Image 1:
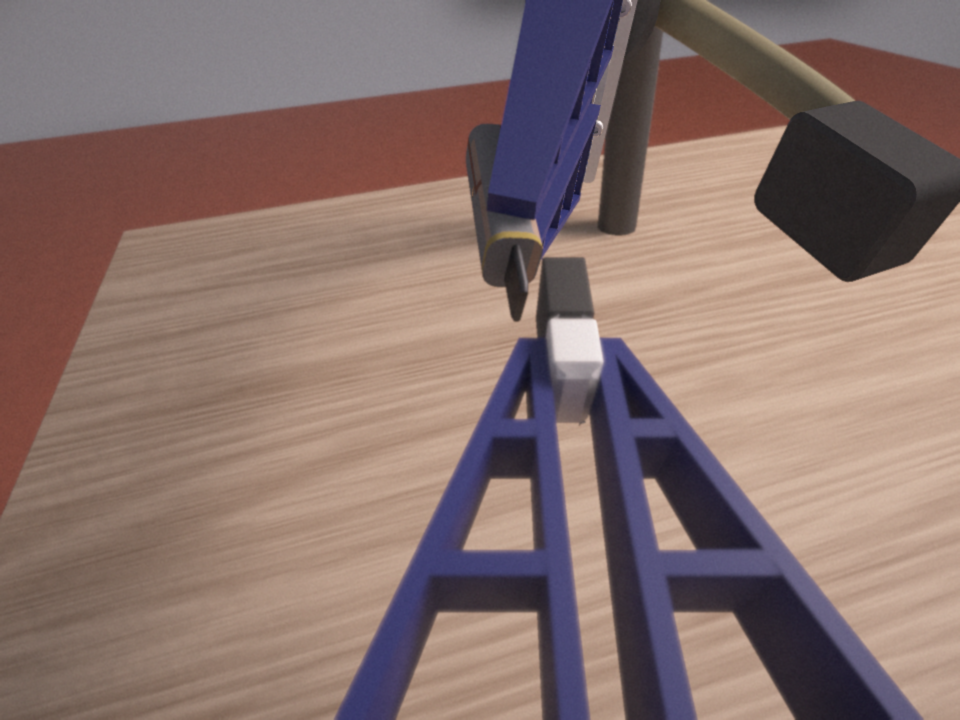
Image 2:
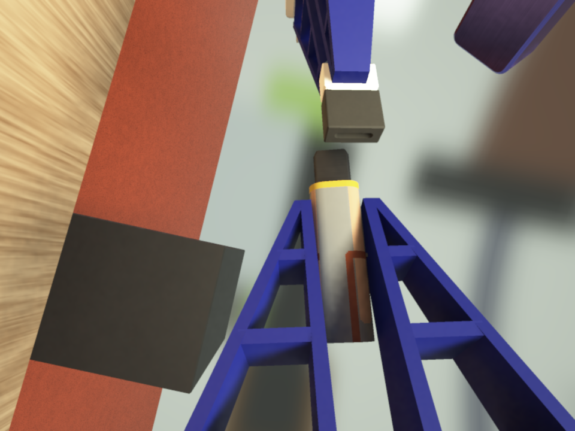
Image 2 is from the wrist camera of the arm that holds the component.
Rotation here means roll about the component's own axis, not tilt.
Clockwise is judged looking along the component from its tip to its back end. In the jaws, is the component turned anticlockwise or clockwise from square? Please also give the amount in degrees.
Clockwise, 6°
